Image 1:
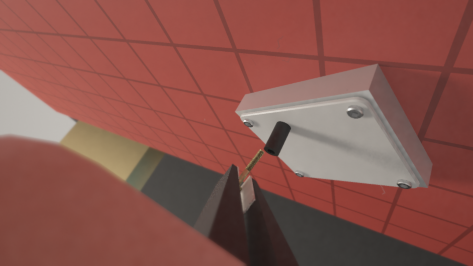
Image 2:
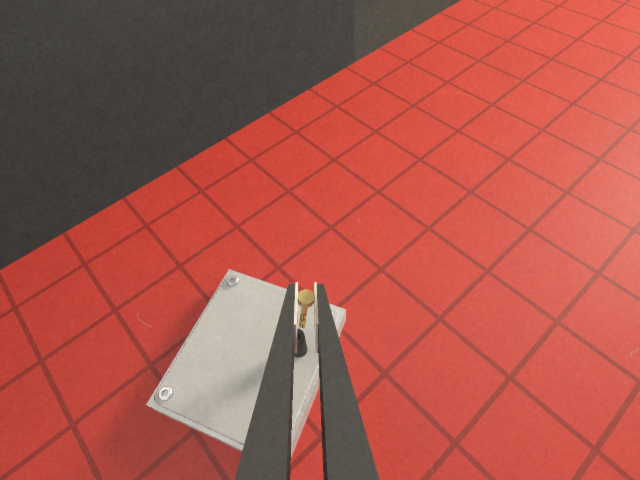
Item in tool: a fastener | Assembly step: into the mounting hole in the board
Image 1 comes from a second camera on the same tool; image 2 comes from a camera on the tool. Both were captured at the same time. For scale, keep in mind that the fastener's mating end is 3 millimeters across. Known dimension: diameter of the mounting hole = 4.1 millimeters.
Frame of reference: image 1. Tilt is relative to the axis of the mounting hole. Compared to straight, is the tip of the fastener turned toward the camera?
Yes

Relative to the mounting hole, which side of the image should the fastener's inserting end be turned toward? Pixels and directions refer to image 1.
Left

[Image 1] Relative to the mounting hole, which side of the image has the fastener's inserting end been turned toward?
Right

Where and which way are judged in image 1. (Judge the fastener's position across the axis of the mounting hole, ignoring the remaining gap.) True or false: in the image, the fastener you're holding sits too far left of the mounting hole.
True

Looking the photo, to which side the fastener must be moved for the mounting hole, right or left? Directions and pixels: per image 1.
Right

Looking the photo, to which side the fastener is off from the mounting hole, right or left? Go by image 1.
Left

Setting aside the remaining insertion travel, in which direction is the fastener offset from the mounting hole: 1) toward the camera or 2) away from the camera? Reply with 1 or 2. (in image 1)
2
